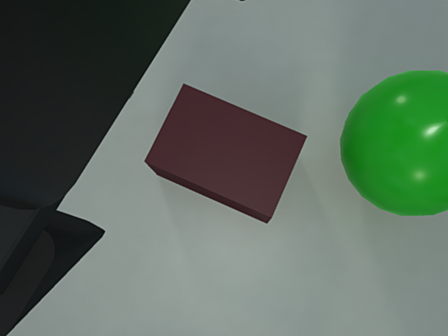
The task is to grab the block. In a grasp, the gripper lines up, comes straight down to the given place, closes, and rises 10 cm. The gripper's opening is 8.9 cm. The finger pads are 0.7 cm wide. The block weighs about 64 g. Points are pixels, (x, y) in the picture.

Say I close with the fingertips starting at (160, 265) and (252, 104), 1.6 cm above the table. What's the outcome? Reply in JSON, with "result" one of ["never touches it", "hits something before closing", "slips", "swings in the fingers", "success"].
{"result": "success"}
